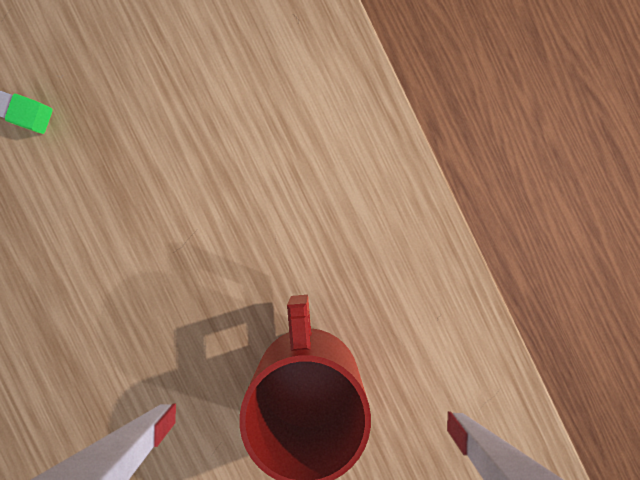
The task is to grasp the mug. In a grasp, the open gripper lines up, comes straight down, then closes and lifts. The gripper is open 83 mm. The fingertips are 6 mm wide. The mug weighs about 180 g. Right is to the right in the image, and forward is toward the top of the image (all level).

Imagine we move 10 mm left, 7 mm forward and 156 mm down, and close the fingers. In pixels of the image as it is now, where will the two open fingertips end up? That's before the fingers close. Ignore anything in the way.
(237, 307) and (363, 311)

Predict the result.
It's held firmly, and lifts cleanly.

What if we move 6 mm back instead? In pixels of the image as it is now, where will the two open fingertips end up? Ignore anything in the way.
(176, 432) and (446, 440)

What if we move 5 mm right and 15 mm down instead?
(206, 395) and (449, 402)

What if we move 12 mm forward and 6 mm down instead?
(182, 368) and (443, 376)

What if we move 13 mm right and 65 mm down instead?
(249, 355) and (432, 361)
